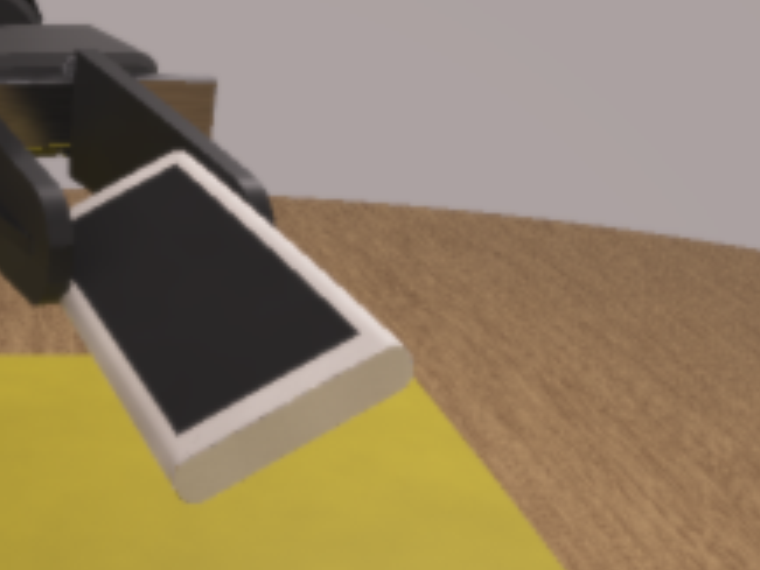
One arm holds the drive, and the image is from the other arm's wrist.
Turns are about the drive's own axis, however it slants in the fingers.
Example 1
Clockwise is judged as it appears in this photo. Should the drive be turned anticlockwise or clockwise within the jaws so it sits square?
clockwise
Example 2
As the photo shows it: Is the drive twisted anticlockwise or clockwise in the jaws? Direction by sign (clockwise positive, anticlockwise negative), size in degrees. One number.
-30
